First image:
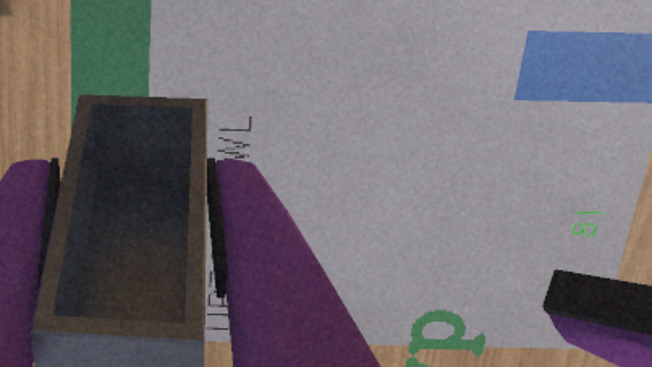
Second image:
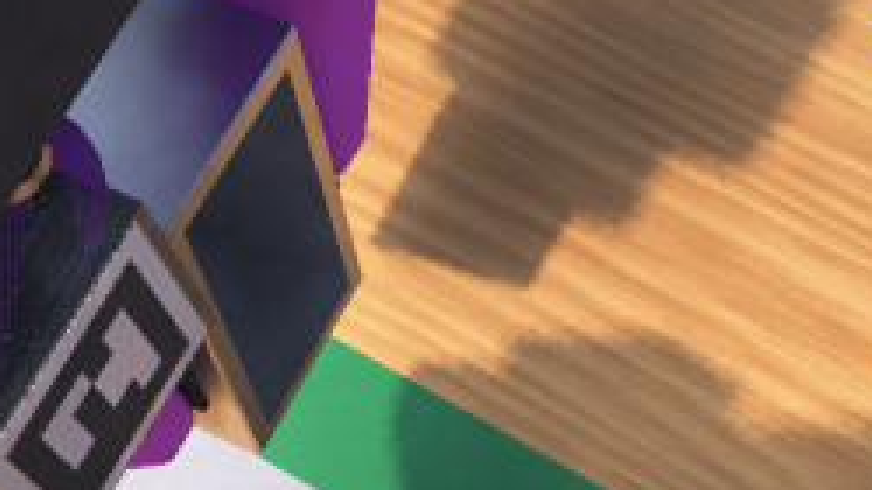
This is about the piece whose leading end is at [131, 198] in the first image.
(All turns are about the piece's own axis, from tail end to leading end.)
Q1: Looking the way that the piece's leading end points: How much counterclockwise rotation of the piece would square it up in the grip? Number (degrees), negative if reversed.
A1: -4.9
